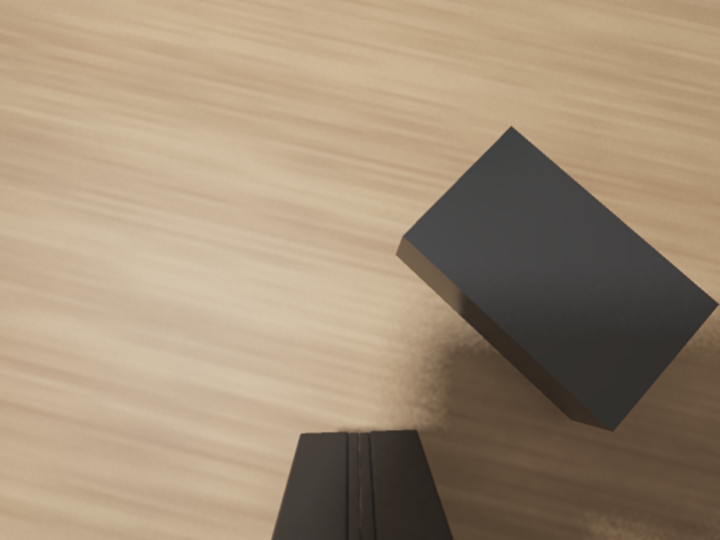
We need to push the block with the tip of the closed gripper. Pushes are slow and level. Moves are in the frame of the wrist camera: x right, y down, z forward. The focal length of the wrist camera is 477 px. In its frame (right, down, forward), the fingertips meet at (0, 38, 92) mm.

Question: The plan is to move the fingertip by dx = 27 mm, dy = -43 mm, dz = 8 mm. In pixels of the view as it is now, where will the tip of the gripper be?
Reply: (488, 246)

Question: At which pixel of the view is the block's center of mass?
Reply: (542, 277)

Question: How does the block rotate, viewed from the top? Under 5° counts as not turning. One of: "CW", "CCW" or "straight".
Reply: CW

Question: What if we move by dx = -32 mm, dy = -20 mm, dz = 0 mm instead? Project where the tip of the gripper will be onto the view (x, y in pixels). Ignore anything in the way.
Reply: (195, 360)
